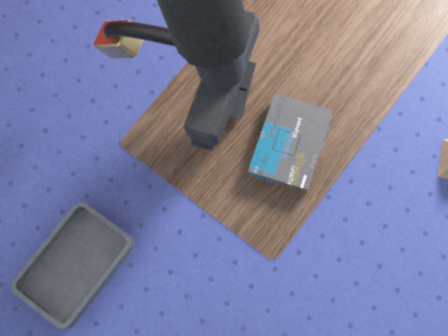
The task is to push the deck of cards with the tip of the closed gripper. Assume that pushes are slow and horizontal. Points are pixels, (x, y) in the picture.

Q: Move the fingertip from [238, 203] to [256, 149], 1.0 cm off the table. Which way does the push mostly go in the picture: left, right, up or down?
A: up

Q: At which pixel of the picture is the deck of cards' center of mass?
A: [290, 142]

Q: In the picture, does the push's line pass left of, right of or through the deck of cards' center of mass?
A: Left of it

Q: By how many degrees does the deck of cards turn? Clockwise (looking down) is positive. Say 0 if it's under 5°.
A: 18
